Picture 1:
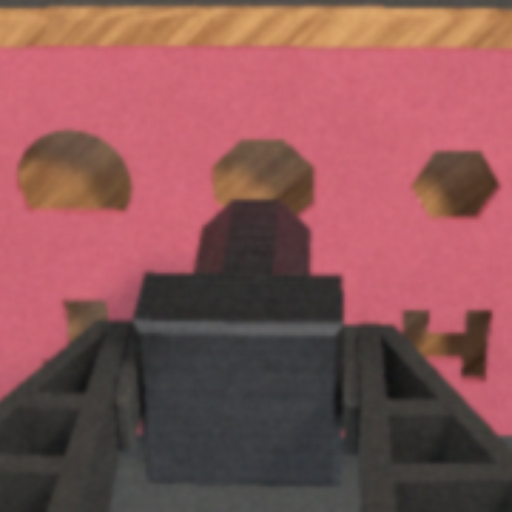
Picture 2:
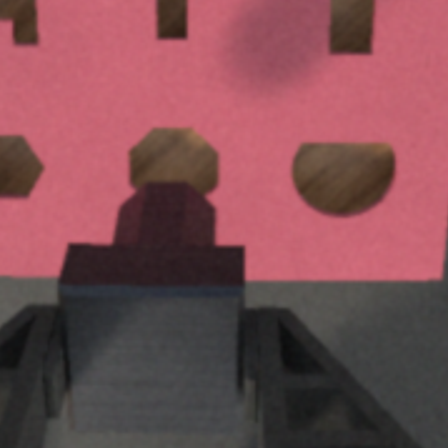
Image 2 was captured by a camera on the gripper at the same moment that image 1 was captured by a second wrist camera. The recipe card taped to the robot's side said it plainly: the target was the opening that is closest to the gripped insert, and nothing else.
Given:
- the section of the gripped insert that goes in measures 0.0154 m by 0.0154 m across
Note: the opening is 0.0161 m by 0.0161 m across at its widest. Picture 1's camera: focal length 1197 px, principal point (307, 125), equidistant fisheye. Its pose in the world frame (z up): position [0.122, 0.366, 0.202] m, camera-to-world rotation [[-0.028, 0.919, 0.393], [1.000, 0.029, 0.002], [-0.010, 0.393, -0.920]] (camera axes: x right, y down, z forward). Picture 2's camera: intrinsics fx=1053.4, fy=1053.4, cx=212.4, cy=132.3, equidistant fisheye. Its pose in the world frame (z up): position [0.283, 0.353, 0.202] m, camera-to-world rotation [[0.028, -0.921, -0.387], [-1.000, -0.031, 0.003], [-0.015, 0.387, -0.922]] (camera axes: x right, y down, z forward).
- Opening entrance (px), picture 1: (263, 186)
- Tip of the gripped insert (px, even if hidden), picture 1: (256, 245)
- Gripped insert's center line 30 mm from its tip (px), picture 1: (244, 364)
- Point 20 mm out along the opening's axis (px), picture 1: (257, 247)
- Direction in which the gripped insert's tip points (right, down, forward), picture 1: [0.01, -0.39, 0.92]
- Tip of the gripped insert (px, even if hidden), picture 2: (168, 222)
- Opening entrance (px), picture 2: (173, 169)
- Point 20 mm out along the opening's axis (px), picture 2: (167, 221)
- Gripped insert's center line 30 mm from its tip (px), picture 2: (157, 325)
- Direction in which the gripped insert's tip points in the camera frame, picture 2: [0.01, -0.39, 0.92]
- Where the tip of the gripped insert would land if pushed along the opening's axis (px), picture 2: (174, 170)
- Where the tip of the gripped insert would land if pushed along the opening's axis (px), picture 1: (262, 184)

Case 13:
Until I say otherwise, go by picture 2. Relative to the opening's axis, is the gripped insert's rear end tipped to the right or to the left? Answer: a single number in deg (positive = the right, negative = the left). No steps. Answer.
0.2
